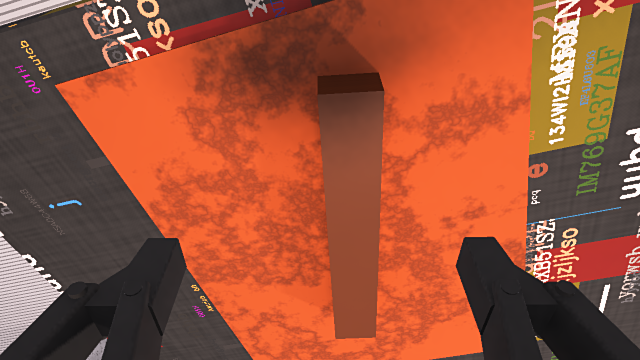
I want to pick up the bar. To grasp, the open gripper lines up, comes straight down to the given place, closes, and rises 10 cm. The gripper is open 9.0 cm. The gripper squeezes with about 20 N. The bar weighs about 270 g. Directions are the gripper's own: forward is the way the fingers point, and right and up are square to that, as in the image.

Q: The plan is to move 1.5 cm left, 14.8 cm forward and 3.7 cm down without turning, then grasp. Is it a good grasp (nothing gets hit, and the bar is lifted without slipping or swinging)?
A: No.

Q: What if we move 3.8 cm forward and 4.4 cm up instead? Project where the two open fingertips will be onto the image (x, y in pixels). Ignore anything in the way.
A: (186, 78) and (454, 77)

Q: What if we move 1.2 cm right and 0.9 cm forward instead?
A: (226, 233) and (488, 232)
